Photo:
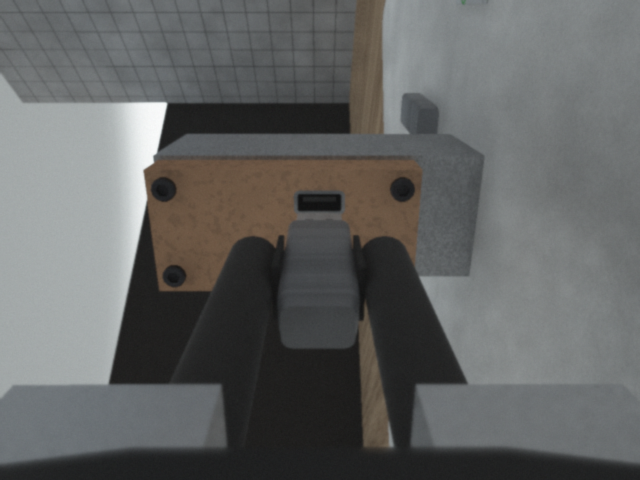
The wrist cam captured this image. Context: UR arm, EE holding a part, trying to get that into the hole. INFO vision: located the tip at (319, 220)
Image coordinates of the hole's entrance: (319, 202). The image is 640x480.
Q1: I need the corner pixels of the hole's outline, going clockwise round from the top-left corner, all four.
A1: (297, 194), (341, 194), (341, 211), (297, 211)
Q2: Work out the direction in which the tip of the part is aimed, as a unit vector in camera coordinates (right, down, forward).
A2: [0.00, -0.40, 0.91]
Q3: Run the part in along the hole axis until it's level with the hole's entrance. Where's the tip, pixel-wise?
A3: (319, 210)
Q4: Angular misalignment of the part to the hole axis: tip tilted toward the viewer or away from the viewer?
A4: Toward
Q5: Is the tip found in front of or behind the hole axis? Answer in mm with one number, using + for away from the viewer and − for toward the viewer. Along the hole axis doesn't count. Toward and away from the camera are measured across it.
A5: 2.3
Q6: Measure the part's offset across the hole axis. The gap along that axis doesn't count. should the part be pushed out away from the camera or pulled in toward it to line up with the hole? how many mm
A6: pulled in toward the camera, 2.3 mm
